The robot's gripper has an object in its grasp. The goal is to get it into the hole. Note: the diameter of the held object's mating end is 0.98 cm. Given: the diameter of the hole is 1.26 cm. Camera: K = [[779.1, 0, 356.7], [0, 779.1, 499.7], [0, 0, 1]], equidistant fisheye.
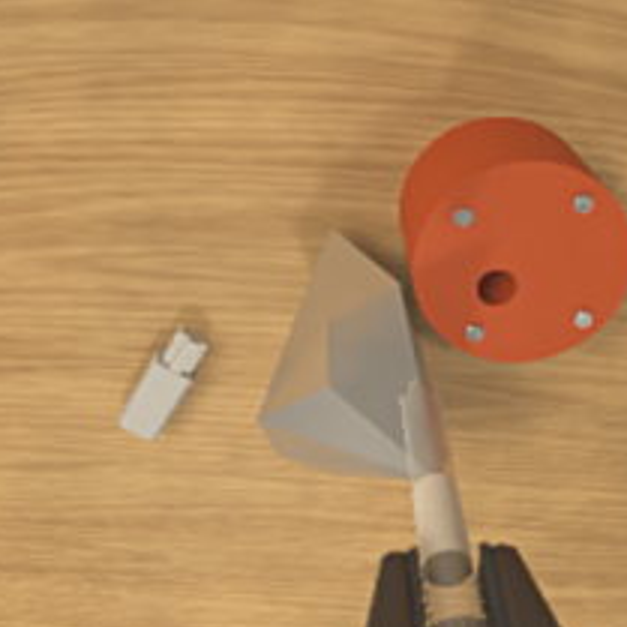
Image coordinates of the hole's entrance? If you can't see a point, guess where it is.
(497, 288)
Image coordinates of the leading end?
(416, 382)
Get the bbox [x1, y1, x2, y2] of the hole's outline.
[476, 269, 517, 306]
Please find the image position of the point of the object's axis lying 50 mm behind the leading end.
(436, 495)
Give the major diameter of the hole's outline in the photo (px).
42 px
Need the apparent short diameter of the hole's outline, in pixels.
36 px
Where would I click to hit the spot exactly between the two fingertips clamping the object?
(448, 562)
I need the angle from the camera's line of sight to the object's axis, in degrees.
29.2 degrees
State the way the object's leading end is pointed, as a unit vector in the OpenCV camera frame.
[-0.02, -0.61, 0.79]
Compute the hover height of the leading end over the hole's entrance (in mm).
33.7 mm
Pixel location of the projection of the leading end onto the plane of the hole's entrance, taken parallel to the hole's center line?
(405, 318)
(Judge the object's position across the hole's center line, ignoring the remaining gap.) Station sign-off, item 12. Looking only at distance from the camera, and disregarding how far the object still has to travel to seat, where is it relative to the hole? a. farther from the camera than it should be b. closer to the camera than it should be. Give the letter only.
a
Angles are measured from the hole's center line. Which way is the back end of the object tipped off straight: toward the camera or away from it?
The back end is tipped toward the camera.
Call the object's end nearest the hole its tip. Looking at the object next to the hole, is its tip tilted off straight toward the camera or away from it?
Its tip is tilted off away from the camera.
